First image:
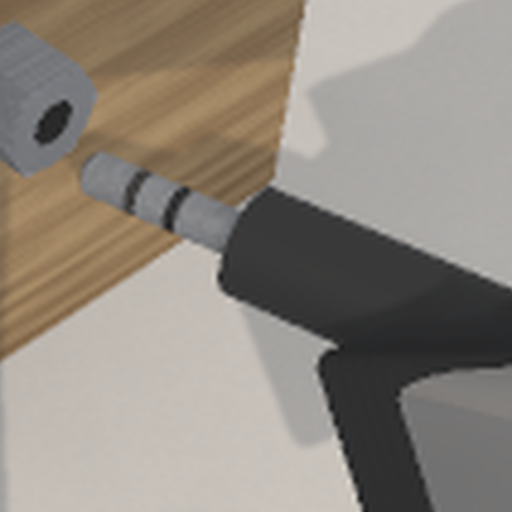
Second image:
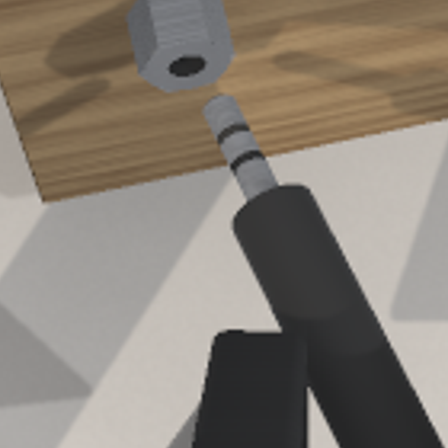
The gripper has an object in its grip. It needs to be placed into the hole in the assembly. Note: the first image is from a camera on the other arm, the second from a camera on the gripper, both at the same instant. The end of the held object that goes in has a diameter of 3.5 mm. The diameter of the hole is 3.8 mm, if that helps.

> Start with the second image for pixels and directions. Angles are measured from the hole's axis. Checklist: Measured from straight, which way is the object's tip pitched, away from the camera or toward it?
The tip is pitched 3° away from the camera.
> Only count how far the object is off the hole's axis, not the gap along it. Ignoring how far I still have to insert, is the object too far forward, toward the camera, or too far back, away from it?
It's too far back.
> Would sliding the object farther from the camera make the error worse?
Yes
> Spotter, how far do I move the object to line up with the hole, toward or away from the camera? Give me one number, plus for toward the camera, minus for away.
+4.9 mm
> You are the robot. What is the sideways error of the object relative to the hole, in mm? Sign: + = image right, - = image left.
+2.0 mm
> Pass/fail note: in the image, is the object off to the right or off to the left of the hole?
Off to the right
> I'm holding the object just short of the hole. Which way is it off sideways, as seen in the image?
Right.
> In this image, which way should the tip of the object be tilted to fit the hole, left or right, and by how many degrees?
Right, 11 degrees
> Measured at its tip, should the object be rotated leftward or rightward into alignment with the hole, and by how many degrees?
Rightward, 11°
